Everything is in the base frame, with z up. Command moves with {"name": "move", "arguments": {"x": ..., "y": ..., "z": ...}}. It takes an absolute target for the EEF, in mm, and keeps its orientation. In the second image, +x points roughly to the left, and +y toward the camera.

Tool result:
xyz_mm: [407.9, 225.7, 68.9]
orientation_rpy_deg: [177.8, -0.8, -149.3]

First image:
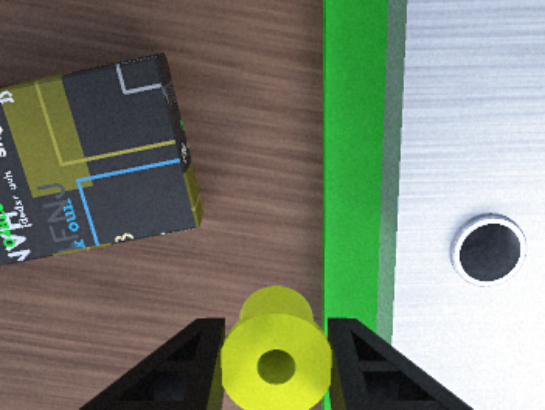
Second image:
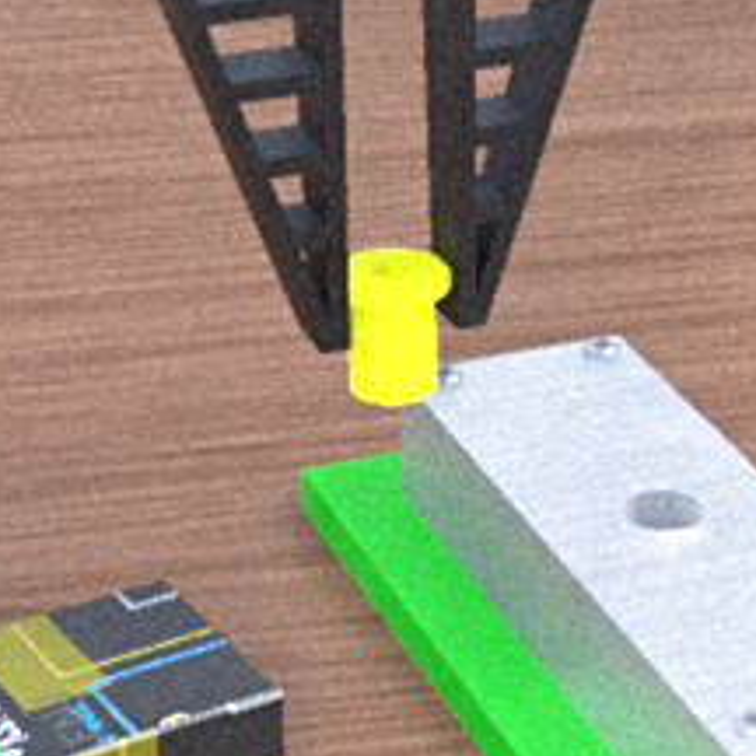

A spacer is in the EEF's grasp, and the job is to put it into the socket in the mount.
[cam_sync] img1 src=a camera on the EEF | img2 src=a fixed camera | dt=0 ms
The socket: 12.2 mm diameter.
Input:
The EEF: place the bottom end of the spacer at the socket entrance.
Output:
{"name": "move", "arguments": {"x": 371.8, "y": 202.8, "z": 40.1}}
